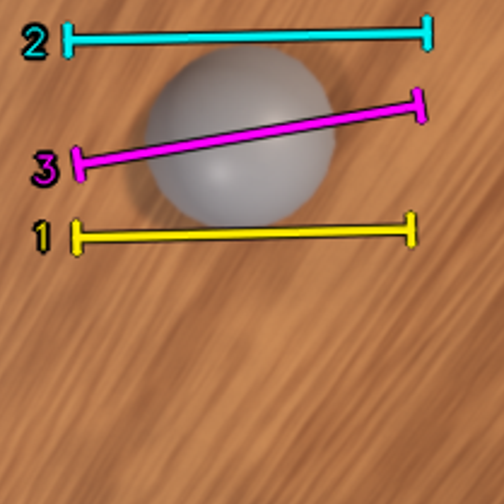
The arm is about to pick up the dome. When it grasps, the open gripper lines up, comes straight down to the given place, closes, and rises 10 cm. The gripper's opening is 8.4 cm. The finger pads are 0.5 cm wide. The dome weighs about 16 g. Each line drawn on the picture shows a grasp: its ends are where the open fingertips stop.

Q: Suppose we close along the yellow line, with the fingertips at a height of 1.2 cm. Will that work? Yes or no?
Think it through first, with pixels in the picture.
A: Open fingertips: (76, 237) and (411, 229)
Way in: clear.
The fingers overlap it by 0.2 cm from their tips.
They only catch its edge, so the first finger pushes it aside.
Answer: No
